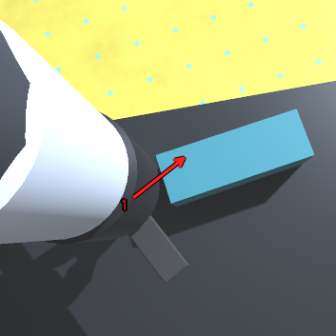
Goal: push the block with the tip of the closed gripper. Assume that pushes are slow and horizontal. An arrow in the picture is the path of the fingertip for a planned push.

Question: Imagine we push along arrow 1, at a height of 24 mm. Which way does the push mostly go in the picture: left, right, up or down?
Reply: right

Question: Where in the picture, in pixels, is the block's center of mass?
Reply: [234, 159]

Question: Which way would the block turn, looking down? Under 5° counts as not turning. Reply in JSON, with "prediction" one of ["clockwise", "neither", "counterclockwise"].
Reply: {"prediction": "clockwise"}
